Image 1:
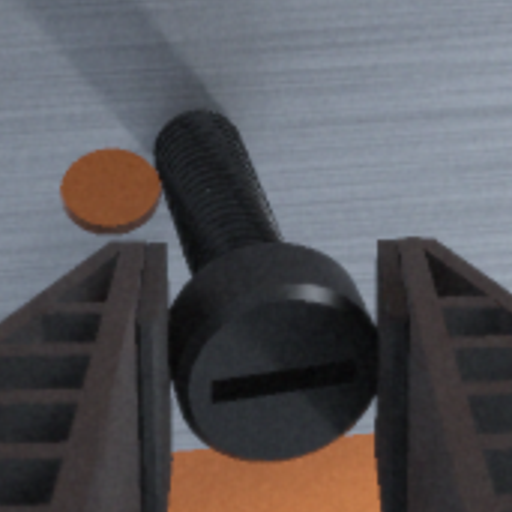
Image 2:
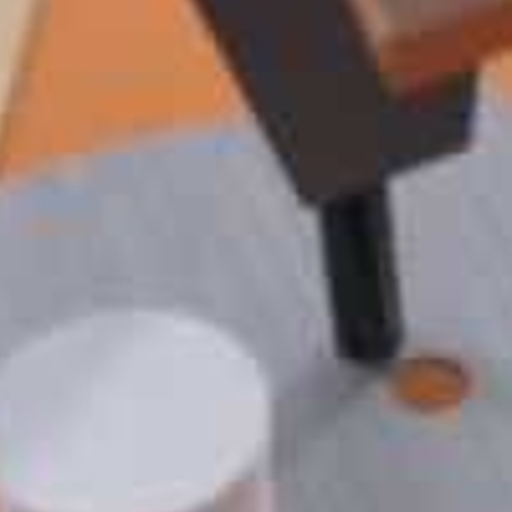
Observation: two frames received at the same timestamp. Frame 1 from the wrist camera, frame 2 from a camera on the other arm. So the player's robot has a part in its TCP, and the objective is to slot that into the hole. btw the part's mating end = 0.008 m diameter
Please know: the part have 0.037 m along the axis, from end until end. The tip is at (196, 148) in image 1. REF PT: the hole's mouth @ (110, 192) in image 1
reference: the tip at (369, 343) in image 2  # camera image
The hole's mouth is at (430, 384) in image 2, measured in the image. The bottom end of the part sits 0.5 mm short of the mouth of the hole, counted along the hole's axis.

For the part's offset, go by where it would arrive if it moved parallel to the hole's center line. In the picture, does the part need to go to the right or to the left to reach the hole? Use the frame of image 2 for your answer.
It needs to go to the right.

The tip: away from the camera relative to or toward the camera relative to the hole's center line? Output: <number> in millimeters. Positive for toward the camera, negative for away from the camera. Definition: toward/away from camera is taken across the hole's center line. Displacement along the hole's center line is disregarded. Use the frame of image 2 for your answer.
-6.0

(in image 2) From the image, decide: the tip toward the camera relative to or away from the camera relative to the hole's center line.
away

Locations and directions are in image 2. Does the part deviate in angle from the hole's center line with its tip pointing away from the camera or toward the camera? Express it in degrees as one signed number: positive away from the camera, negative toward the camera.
-6

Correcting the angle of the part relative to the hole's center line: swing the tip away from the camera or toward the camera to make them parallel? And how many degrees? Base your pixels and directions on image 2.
6° away
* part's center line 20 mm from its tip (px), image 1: (238, 261)
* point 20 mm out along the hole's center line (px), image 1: (116, 316)
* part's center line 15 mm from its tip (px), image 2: (356, 234)
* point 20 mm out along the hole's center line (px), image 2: (425, 248)
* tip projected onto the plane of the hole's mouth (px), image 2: (369, 347)
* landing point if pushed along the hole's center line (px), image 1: (196, 145)

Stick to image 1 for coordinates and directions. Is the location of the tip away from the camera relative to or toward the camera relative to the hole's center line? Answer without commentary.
toward

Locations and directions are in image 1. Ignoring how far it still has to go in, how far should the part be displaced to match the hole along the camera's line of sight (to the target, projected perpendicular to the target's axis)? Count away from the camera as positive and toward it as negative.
+4.0 mm
